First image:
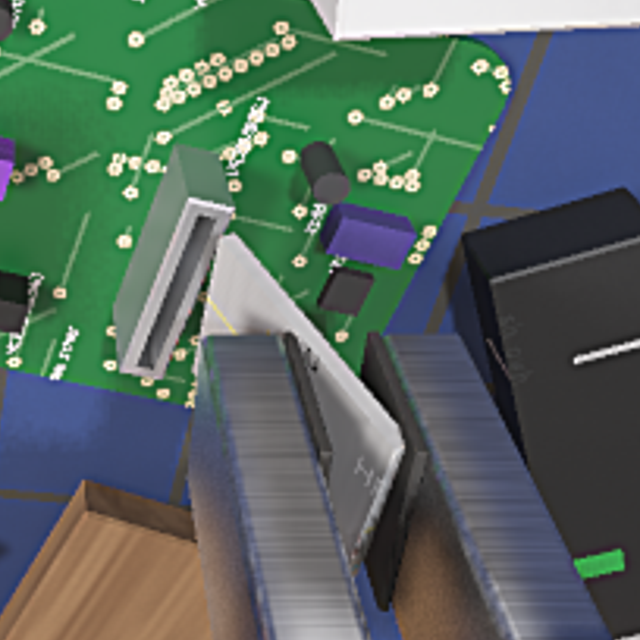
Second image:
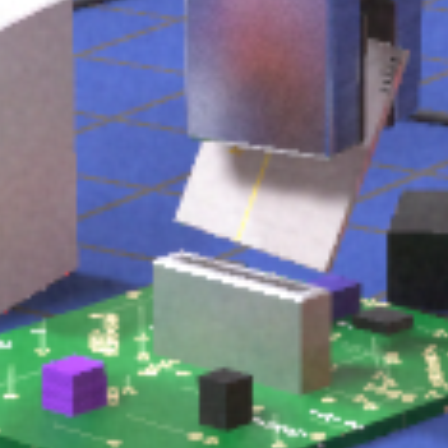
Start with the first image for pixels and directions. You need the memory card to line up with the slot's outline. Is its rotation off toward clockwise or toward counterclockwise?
It's off toward counterclockwise.
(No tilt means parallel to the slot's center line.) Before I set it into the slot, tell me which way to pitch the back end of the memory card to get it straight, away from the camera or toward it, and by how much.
Toward the camera by 16°
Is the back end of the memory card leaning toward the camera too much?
No
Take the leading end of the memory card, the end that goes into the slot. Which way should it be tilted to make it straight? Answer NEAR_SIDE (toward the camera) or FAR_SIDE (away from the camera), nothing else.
FAR_SIDE
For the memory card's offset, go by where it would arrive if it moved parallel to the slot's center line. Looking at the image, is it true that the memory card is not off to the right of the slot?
No
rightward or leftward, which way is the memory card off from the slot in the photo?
rightward
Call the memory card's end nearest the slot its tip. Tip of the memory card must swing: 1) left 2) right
2
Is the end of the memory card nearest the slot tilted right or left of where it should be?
left
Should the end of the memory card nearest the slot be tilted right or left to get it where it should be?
right
